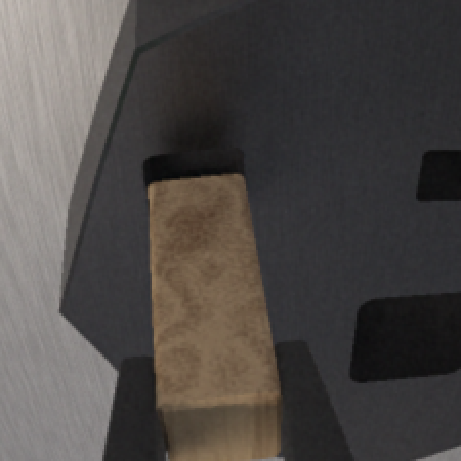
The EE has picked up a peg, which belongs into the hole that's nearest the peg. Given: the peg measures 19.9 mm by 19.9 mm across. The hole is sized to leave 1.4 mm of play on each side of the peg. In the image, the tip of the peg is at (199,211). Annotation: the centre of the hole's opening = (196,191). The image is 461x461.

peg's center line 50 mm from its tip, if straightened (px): (219,394)
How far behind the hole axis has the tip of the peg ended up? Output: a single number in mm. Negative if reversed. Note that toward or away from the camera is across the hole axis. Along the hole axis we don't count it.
-3.7
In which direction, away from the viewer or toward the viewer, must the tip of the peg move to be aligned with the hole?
away
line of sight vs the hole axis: 36.9°
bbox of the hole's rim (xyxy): [141, 147, 246, 233]
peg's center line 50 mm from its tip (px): (218,399)
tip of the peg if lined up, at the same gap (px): (199,224)
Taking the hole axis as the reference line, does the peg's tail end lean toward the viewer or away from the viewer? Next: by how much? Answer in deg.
away, 1.8°
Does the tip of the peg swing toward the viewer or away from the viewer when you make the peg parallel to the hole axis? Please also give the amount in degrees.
away, 1.8°
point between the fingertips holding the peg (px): (215,370)
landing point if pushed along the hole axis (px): (195,179)
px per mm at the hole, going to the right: 4.3
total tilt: 1.8°
